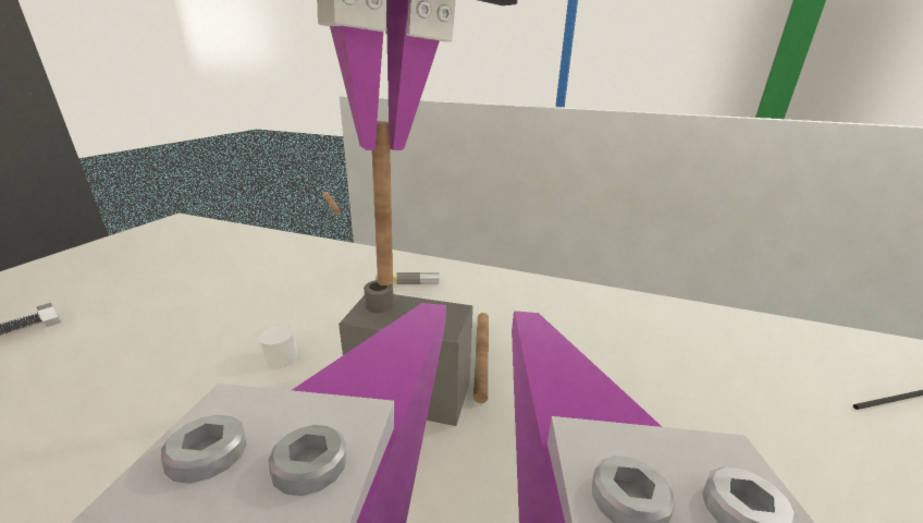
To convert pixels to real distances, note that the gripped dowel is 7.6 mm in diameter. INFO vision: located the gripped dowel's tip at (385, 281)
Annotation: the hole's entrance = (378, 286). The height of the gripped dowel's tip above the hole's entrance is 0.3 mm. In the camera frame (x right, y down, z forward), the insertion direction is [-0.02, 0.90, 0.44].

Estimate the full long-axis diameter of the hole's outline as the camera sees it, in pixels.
19 px

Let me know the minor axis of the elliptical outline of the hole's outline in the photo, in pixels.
9 px

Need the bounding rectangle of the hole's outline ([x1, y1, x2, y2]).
[369, 281, 387, 290]

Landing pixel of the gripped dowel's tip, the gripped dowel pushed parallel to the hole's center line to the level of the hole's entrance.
(385, 282)

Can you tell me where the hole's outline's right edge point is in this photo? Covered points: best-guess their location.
(387, 285)

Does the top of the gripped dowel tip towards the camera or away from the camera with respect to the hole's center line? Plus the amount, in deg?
Towards, 1°

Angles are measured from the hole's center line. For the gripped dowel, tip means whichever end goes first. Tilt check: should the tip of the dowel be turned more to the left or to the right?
right

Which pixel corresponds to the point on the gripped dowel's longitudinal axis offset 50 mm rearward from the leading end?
(382, 181)

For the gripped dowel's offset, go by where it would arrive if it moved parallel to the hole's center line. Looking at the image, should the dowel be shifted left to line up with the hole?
Yes

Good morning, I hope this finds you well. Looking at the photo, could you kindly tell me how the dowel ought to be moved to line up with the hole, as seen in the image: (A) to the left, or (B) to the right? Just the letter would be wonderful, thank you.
A

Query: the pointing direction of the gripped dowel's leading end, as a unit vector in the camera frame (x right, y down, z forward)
[-0.05, 0.90, 0.44]

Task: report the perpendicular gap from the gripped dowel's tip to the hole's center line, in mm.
4.8 mm
